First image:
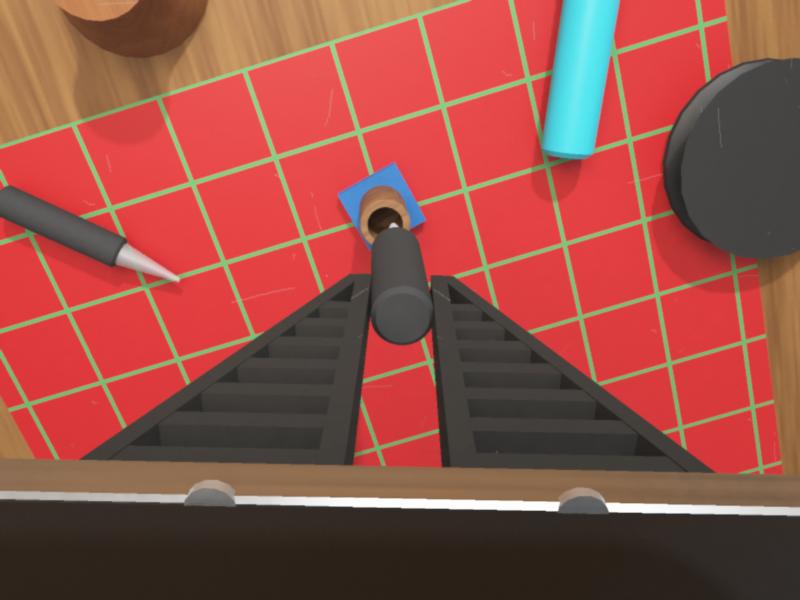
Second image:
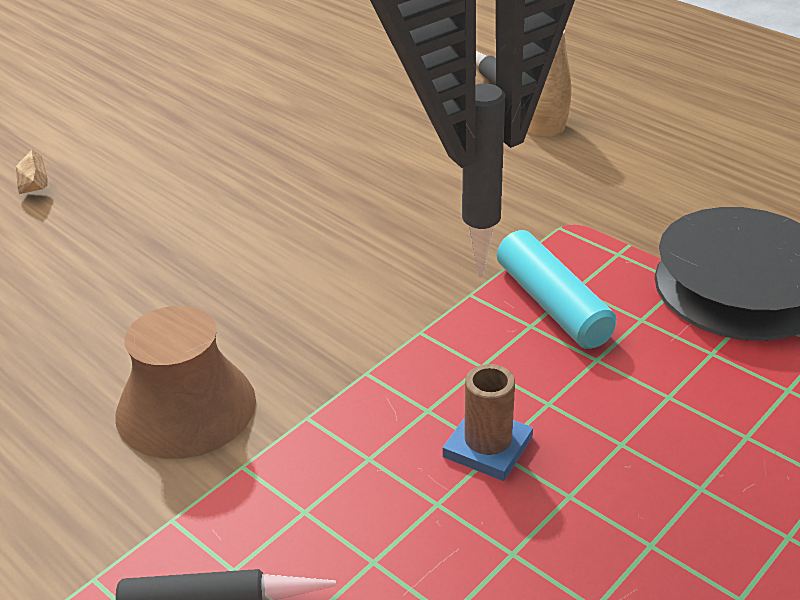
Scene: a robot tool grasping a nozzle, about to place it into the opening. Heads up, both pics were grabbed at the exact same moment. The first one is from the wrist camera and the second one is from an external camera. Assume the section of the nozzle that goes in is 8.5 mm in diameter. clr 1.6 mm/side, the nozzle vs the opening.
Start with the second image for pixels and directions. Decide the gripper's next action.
Swing the nozzle's tail end 2° further from the camera, pivoting on its tip. Shift the nozzle 0.4 cm to the right and 0.7 cm nearer to the camera. Then guide it straight in.
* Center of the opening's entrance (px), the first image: (385, 224)
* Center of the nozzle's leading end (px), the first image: (393, 226)
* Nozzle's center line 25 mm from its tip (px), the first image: (396, 252)
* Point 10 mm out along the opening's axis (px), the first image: (386, 231)
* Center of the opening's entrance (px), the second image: (490, 380)
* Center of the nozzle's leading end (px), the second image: (480, 276)
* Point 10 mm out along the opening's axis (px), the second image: (491, 357)
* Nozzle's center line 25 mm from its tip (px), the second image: (481, 212)
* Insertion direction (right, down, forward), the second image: [0.03, 0.77, 0.63]
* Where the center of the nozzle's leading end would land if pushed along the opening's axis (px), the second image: (478, 365)
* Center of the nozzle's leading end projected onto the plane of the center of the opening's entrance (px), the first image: (387, 199)
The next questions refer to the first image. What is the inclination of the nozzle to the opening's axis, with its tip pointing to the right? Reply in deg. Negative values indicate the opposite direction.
+1
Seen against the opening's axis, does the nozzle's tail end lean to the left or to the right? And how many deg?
Left, 1°
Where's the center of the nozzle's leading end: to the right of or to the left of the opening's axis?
Right
